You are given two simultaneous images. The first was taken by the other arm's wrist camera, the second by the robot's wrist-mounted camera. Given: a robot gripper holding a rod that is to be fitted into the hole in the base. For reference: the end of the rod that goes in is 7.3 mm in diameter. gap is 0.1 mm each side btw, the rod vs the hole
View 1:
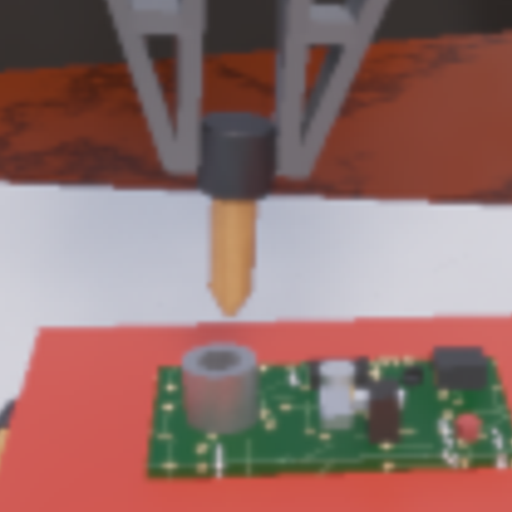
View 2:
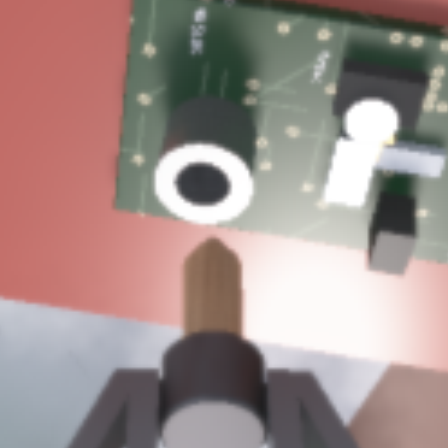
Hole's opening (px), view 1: (219, 360)
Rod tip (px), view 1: (229, 314)
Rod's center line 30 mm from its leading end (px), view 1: (237, 128)
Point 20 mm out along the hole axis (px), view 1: (210, 245)
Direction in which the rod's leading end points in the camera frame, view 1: [-0.10, 0.82, 0.56]
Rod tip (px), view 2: (212, 243)
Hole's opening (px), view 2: (203, 184)
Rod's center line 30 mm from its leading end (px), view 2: (213, 428)
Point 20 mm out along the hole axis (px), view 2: (184, 292)
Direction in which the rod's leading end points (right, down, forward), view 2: [0.01, -0.74, 0.68]
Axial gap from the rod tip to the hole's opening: 9 mm
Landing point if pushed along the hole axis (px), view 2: (219, 198)
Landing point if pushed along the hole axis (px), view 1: (233, 364)
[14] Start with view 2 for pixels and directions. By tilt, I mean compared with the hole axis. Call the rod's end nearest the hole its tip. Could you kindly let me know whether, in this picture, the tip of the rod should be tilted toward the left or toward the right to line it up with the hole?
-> The tip should be tilted toward the right.
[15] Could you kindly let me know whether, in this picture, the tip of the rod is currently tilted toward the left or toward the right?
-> The tip is tilted toward the left.
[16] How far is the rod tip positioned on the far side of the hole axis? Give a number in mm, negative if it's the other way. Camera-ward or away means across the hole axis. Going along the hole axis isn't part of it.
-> 2
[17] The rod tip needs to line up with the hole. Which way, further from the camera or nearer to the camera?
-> Nearer
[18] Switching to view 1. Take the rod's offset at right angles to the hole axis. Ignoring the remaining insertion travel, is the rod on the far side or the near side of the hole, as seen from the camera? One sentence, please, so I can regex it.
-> It is on the near side.
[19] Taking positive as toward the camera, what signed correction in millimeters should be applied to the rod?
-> -2 mm
